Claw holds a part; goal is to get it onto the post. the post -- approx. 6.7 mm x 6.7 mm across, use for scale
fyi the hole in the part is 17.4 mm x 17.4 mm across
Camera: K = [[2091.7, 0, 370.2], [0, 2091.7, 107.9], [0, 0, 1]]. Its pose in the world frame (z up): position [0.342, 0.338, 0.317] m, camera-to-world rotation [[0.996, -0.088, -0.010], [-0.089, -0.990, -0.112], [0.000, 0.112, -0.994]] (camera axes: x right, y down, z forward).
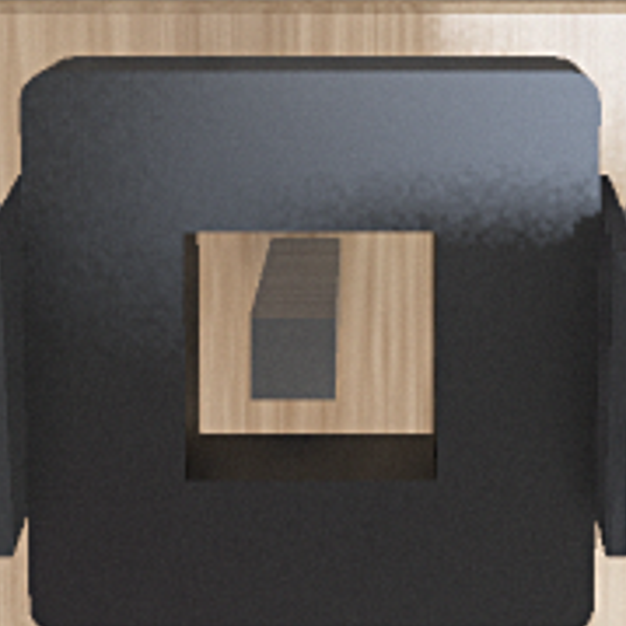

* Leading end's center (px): (315, 319)
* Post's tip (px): (292, 359)
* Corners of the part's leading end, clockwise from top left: (46, 56), (583, 56), (577, 576), (55, 576)
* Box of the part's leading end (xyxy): [46, 56, 583, 576]
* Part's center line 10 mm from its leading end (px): (311, 350)
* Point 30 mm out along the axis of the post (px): (275, 466)
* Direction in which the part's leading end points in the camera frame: [0.00, -0.11, 0.99]

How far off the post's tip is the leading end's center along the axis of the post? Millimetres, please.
Unclear from nearly end-on: roughly 0 to 12 mm. A look from the side would settle it.
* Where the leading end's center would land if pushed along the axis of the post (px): (318, 296)
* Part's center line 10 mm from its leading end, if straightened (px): (311, 350)

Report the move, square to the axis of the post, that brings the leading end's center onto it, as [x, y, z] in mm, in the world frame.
[-2.5, -4.8, 0.0]

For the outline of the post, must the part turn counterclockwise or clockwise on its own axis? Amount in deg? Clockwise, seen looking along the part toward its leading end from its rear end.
0 degrees

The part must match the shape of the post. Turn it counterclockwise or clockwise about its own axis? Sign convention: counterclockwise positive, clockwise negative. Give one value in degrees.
0

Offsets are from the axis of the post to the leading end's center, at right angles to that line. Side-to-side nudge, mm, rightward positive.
-2.1 mm

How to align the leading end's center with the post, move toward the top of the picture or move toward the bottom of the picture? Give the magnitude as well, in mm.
Down, 5.0 mm

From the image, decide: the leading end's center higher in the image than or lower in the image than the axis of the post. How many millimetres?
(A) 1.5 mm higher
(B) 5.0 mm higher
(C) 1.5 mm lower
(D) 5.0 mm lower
B

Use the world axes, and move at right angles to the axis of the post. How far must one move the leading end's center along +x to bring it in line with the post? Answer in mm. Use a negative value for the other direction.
-2.5

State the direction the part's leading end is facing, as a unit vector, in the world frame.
[0.00, 0.00, -1.00]
